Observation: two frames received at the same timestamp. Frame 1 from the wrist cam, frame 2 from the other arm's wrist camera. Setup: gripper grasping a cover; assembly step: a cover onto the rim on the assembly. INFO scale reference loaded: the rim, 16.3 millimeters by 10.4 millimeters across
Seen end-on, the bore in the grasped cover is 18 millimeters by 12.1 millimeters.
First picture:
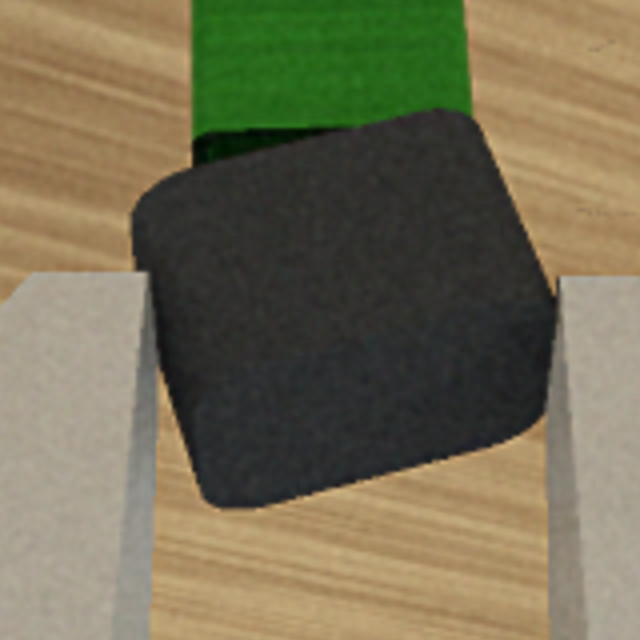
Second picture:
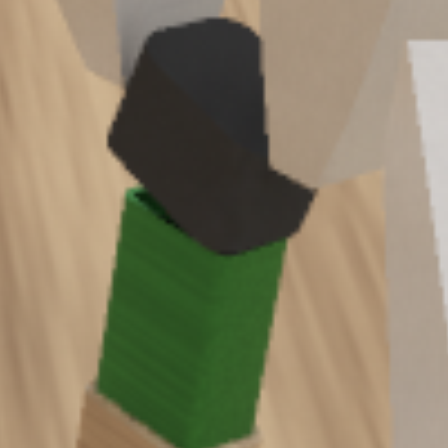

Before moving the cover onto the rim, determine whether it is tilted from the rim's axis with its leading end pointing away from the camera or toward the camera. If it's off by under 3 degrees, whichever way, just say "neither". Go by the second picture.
Away
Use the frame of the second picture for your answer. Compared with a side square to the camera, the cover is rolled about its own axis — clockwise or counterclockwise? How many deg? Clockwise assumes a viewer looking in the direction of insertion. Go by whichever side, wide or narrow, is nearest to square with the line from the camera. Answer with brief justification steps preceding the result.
Across its leading end, its midline runs from (143, 121) to (264, 246)
Square to the camera, that would run from (112, 144) to (293, 221)
So it's rolled about 35° clockwise
So: Clockwise, 35 degrees
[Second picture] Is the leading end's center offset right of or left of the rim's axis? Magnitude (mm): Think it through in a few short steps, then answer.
Leading end at (202, 182), rim at (205, 213)
Gap along the axis ≈ 2.8 mm
Pushed straight on, it lands at (198, 205)
Its miss has a component of 8.3 px left
Scale that way ≈ 9.49 px/mm
Offset = 8.3 / 9.49 = 0.9 mm
So: Left, 0.9 mm
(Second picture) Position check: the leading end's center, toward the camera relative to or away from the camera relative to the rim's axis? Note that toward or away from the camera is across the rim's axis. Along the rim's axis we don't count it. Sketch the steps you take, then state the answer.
The second picture: leading end at (202, 182), rim at (205, 213)
The first picture: leading end at (306, 215), rim at (333, 181)
Let g be the gap along the axis, d the offset away from the second picture's camera, and s the offset to the right in the second picture
s ≈ -0.9 mm
In the second picture it looks 3.2 mm out along the axis: 0.89 g + 0.46 d = 3.2
In the first picture it looks 1.9 mm out along the axis: 0.8 g - 0.45 d - 0.39 s = 1.9
Solving: g = 2.8 mm, d = 1.5 mm
So: Away
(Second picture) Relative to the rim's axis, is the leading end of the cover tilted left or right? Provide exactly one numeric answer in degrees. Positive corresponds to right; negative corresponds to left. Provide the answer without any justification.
-11
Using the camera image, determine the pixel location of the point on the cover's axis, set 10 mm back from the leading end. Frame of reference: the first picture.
(358, 354)
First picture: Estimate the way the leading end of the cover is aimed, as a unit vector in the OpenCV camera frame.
[-0.27, -0.79, 0.56]
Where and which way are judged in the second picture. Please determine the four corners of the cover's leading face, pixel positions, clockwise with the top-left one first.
(92, 135), (193, 108), (314, 230), (212, 262)
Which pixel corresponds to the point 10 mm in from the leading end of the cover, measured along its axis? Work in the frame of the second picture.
(233, 111)
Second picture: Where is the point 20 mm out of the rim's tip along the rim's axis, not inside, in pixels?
(234, 43)
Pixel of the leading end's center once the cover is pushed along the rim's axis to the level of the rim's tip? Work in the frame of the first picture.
(304, 177)
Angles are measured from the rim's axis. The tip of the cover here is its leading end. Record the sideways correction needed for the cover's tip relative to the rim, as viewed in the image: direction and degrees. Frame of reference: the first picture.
Right, 15°
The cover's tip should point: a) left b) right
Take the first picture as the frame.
b
